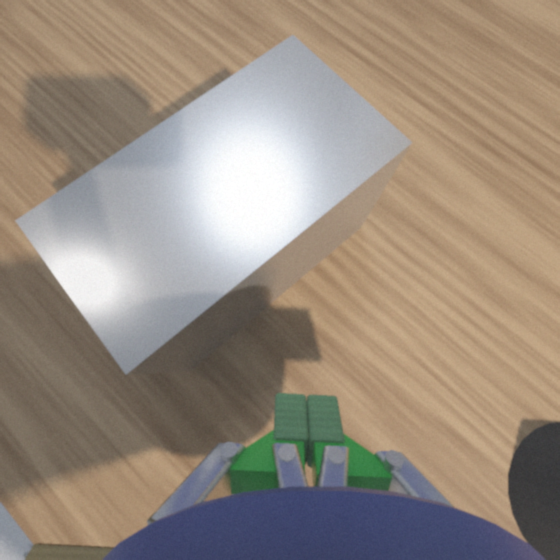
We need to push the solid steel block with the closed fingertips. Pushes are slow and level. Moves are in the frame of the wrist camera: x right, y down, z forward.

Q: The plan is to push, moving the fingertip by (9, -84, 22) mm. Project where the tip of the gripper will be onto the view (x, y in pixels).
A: (322, 175)

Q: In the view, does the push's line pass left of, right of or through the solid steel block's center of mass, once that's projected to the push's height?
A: Right of it

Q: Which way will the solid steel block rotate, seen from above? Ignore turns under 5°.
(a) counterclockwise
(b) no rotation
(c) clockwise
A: a

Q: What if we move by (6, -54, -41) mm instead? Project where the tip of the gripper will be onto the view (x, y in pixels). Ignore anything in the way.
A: (350, 223)

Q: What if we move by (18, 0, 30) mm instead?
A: (343, 380)

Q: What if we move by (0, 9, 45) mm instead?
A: (297, 389)
